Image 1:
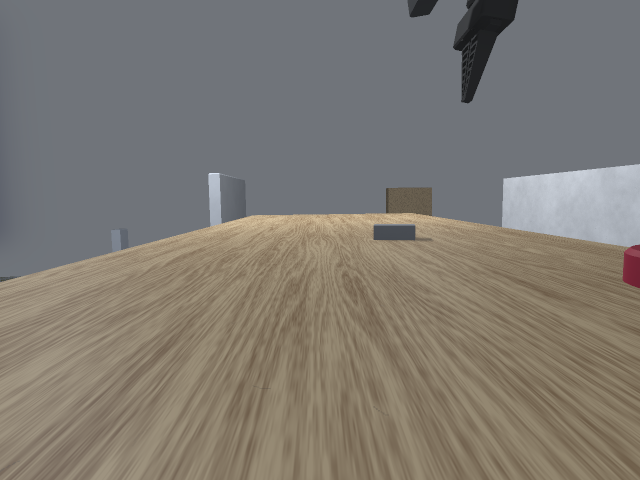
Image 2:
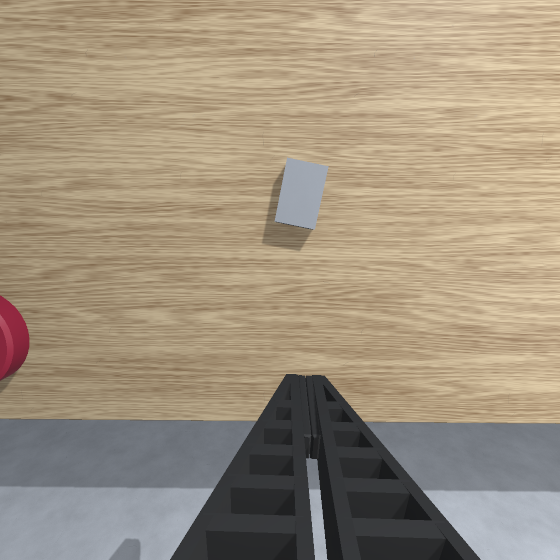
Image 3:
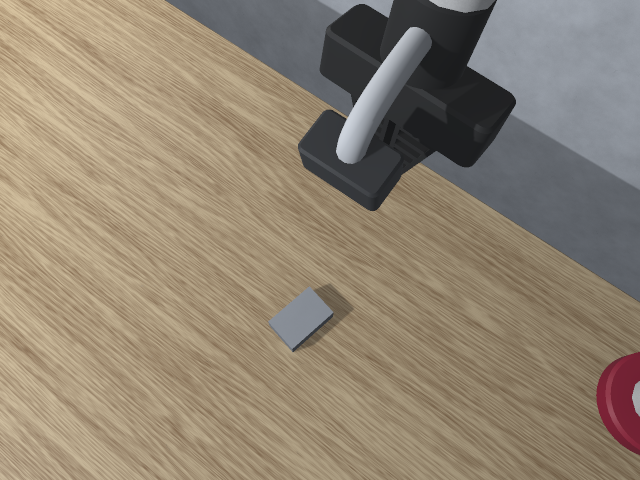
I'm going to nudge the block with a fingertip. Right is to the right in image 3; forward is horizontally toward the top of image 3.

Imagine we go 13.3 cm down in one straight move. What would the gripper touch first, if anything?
Nothing
